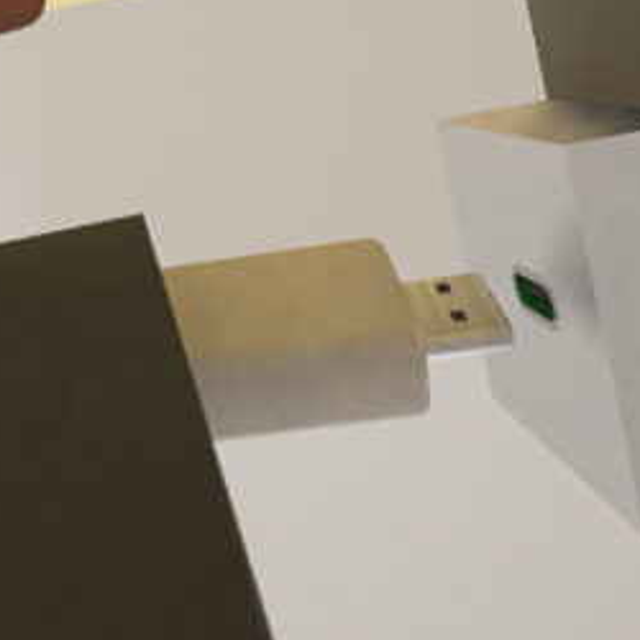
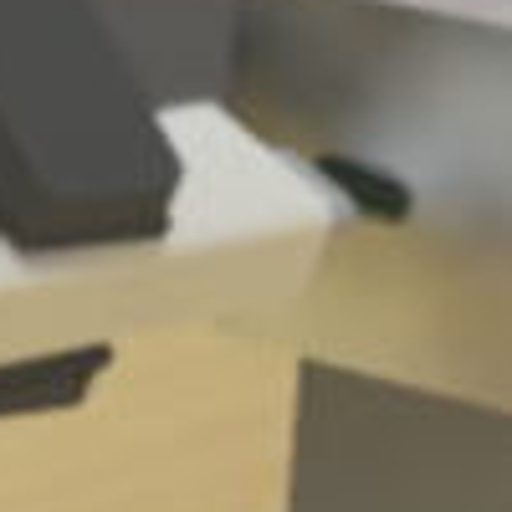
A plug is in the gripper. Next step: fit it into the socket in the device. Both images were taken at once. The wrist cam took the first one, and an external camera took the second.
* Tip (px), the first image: [495, 309]
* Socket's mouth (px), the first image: [534, 296]
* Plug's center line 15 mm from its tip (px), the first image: [300, 335]
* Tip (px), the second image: [316, 189]
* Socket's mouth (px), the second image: [361, 189]
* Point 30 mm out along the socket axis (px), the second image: [76, 230]
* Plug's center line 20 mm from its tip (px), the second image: [130, 225]
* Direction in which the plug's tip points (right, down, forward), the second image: [0.61, -0.25, 0.75]
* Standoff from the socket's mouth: 0.003 m
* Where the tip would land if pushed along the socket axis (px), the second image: [347, 184]
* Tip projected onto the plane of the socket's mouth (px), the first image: [540, 301]

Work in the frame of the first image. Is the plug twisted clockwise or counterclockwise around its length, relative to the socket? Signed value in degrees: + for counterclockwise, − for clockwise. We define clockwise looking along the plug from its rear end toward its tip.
-23

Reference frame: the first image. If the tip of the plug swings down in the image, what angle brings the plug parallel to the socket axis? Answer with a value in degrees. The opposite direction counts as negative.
-2

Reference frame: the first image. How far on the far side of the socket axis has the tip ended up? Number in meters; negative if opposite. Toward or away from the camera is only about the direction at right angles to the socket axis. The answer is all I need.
-0.001

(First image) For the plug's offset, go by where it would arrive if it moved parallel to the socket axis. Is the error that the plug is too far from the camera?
No

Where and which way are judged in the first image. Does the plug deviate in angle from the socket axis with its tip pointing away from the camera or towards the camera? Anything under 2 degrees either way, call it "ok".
ok

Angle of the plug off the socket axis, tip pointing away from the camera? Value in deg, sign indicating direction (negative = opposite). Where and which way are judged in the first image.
0

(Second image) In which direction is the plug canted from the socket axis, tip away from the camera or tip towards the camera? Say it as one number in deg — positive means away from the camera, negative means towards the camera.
0

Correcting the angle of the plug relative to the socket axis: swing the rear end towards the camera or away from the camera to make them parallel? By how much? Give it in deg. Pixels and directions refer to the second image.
0 degrees
